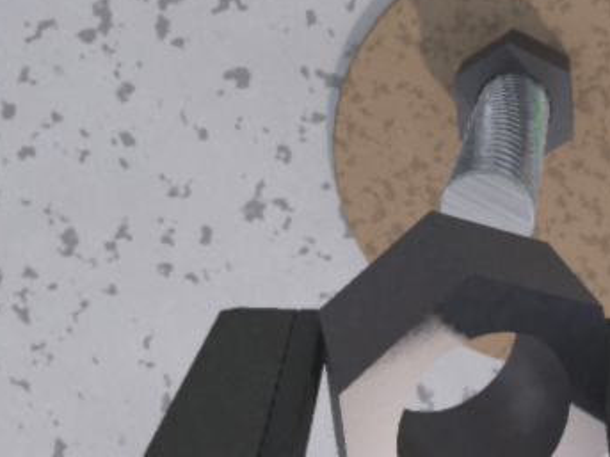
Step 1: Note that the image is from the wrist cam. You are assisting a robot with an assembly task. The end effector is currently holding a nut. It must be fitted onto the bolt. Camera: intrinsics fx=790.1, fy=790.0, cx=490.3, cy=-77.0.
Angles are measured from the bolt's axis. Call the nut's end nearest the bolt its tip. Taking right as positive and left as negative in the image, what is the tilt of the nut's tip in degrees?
-25.8°
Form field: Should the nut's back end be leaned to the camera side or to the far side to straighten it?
The back end should be leaned 7.9° to the far side.
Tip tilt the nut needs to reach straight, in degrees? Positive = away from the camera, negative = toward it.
-7.9°
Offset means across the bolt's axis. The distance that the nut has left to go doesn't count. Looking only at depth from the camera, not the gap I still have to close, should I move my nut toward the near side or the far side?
Toward the far side.
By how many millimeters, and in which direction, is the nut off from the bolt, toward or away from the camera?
5 mm toward the camera
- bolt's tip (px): [485, 217]
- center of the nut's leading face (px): [444, 335]
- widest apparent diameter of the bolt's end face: 96 px
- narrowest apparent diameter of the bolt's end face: 89 px
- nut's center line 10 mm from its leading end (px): [485, 419]
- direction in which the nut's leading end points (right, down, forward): [-0.34, -0.10, 0.93]
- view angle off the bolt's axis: 28.1 degrees
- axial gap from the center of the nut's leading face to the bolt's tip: 30 mm
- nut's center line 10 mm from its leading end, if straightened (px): [419, 427]
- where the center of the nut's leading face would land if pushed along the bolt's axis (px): [488, 176]
